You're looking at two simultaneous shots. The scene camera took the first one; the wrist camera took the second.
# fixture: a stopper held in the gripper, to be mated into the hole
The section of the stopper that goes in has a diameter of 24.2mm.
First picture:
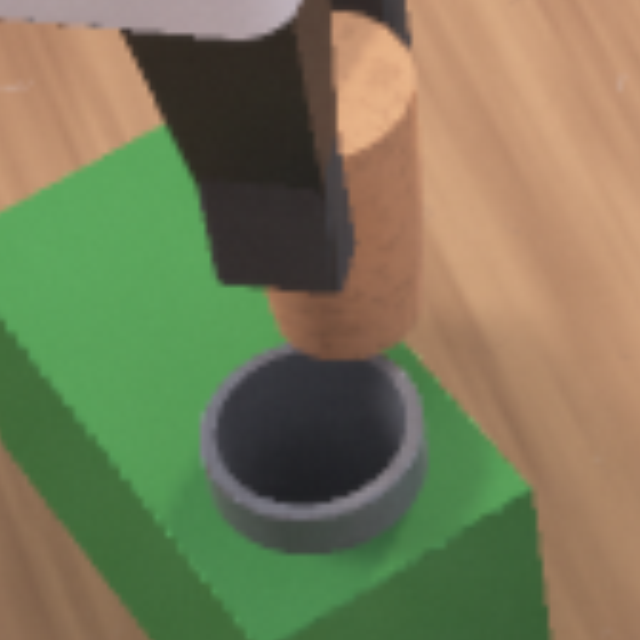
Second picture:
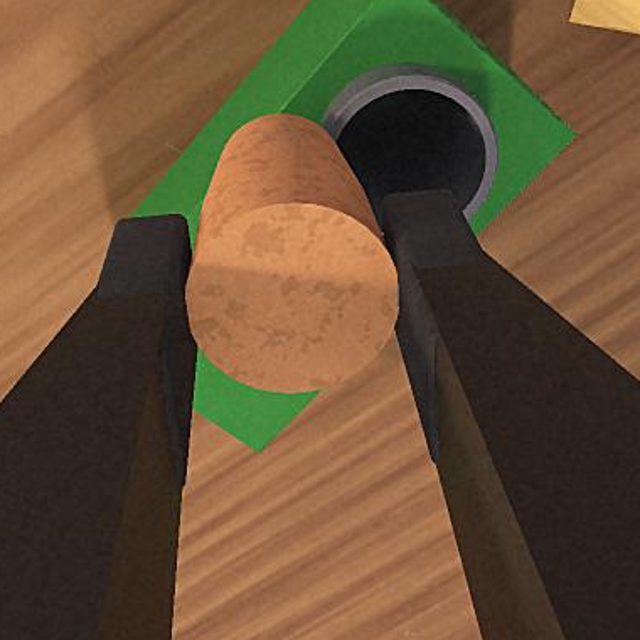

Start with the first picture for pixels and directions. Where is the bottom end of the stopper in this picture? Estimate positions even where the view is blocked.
(348, 301)
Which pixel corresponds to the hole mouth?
(311, 425)
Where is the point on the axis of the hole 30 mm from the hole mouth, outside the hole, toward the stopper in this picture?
(283, 282)
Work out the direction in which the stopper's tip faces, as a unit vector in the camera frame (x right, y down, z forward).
[0.04, 0.66, 0.75]
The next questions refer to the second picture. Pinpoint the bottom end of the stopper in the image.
(280, 173)
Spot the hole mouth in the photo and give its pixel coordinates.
(409, 164)
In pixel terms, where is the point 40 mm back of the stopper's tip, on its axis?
(291, 288)
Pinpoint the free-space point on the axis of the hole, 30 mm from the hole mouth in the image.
(444, 242)
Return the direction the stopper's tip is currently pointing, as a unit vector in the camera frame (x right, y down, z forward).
[-0.04, -0.44, 0.90]
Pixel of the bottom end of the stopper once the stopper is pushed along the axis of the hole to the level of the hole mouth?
(280, 173)
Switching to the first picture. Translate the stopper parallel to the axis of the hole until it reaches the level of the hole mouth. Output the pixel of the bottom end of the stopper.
(348, 302)
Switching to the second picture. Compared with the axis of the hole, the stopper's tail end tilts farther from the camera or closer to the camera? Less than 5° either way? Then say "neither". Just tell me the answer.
neither
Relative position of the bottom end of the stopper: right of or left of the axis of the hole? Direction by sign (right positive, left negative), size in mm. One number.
-20.2
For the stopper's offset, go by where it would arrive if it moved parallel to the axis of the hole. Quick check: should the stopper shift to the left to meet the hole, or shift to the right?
It should shift to the right.
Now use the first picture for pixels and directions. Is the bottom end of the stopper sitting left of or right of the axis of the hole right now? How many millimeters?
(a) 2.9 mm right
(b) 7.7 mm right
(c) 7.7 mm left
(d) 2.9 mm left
b
